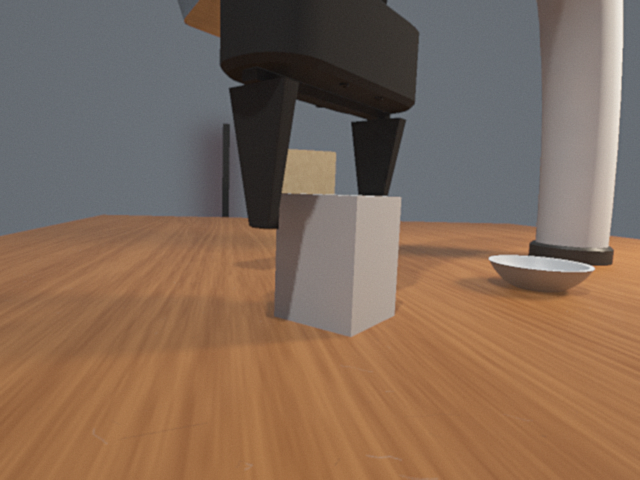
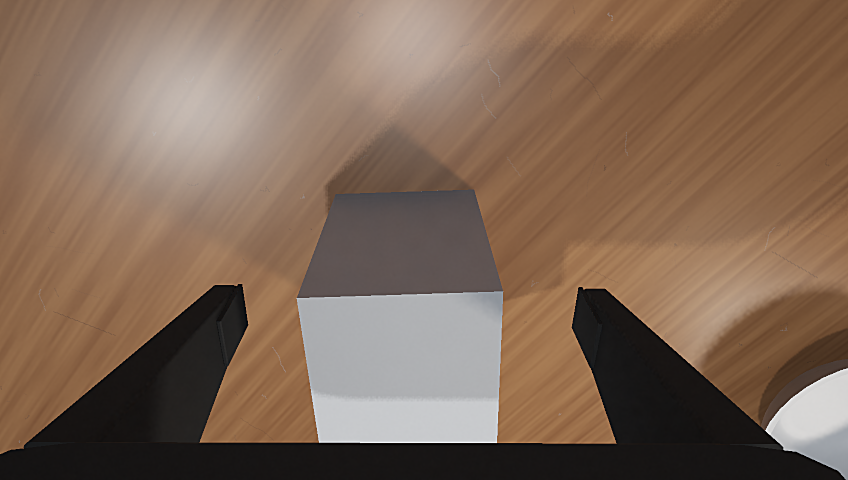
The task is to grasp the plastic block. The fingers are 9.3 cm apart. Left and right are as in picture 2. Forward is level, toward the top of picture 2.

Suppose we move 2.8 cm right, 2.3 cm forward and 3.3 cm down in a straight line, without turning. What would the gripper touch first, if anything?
The plastic block
